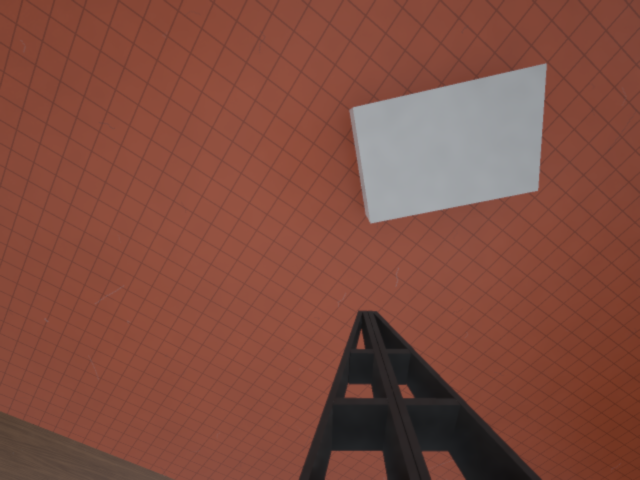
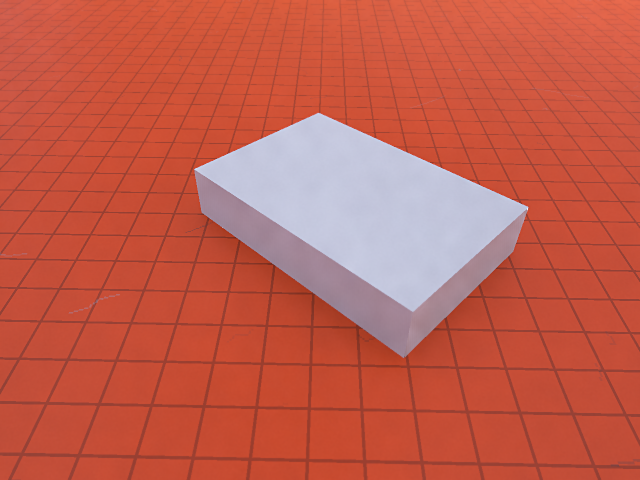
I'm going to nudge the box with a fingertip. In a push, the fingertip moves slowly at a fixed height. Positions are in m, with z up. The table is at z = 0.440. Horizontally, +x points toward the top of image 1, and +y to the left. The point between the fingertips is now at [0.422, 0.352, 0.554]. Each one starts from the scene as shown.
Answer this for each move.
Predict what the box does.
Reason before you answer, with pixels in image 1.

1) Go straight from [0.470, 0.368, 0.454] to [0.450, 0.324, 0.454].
Center of mass: [442, 149]
Path: [320, 151] to [389, 184]
Looking along the push, its line passes 0.032 m right of the center of mass.
Pushing on the right turns it counterclockwise.
Answer: It slides, and turns counterclockwise by about 15° (seen from above).

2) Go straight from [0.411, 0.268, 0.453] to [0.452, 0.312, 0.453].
Center of mass: [442, 149]
Path: [465, 241] to [408, 180]
Looking along the push, its line passes 0.027 m left of the center of mass.
Pushing on the left turns it clockwise.
Answer: It slides, and turns clockwise by about 25° (seen from above).

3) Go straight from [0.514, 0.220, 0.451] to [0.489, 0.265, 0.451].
Center of mass: [442, 149]
Path: [583, 68] to [493, 118]
Looking along the push, its line passes 0.002 m right of the center of mass.
That leaves almost no lever to turn it.
Answer: It slides along with almost no turn.

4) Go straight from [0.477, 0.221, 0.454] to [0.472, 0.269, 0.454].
Center of mass: [442, 149]
Path: [566, 138] to [484, 147]
Looking along the push, its line passes 0.001 m left of the center of mass.
That leaves almost no lever to turn it.
Answer: It slides along with almost no turn.
